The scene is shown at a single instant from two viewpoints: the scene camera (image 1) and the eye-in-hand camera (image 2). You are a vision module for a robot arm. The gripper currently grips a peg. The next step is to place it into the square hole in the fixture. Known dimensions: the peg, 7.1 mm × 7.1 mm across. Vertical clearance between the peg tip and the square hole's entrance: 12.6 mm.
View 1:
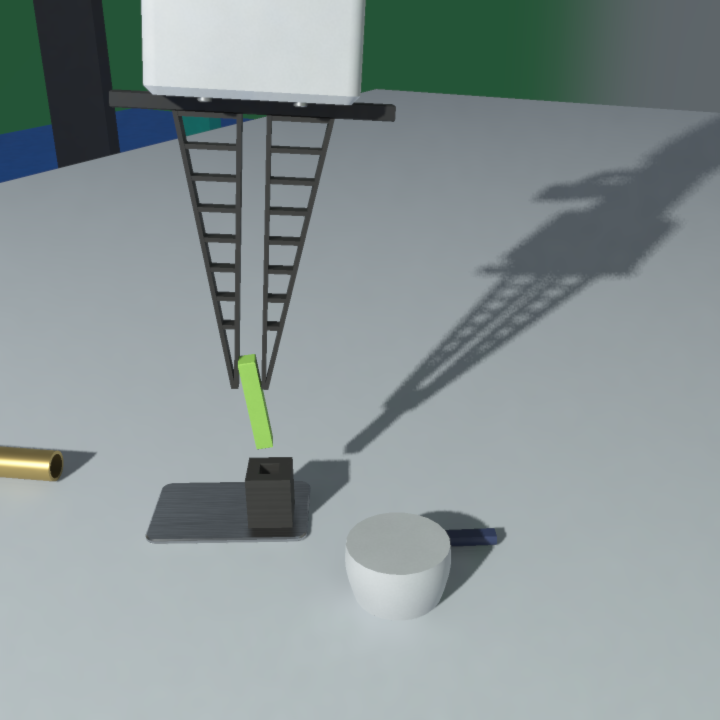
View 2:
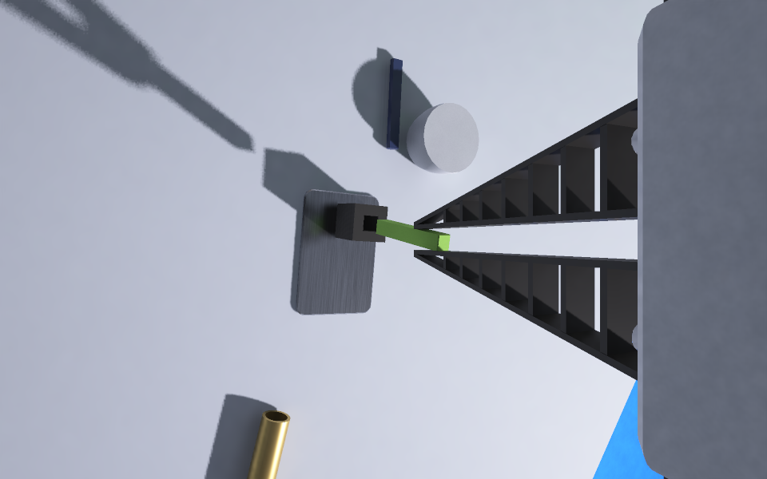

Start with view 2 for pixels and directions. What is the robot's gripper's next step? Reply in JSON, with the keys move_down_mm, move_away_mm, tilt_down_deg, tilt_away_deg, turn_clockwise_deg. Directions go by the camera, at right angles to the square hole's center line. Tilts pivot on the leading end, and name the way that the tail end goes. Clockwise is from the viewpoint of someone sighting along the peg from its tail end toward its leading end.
{"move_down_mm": -1.1, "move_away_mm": -0.2, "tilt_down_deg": -6, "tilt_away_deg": -9, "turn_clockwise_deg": 3}
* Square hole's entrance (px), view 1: (269, 468)
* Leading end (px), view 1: (265, 443)
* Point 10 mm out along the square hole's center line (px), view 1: (267, 448)
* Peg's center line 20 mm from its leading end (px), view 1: (257, 406)
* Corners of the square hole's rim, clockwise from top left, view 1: (260, 463), (279, 463), (277, 473), (259, 473)
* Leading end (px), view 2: (381, 226)
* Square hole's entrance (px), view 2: (370, 223)
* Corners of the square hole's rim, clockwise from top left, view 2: (364, 215), (377, 216), (376, 231), (363, 230)
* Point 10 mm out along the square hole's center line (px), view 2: (379, 224)
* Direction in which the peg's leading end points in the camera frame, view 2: [-0.59, -0.18, 0.78]
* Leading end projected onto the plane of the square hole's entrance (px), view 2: (370, 225)
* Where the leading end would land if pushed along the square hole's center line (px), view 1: (266, 468)

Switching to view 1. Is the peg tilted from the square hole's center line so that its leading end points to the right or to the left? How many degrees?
7 degrees right

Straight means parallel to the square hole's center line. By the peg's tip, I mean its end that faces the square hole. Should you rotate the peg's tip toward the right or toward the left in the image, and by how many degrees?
Toward the left, 7°
